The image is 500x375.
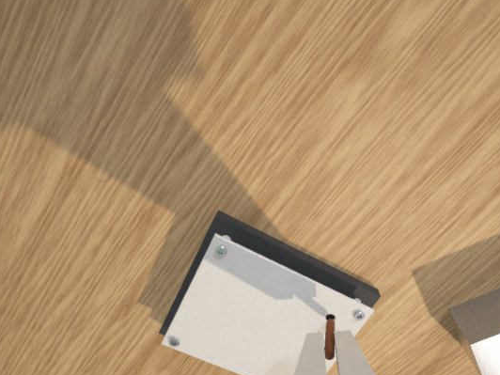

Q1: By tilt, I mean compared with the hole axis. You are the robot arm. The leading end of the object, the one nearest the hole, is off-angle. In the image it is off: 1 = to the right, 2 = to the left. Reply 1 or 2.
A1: 1
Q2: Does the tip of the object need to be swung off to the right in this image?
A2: No.
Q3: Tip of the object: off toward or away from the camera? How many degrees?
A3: Away, 5°
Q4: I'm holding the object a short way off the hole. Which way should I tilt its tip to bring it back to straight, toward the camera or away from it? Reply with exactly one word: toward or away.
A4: toward
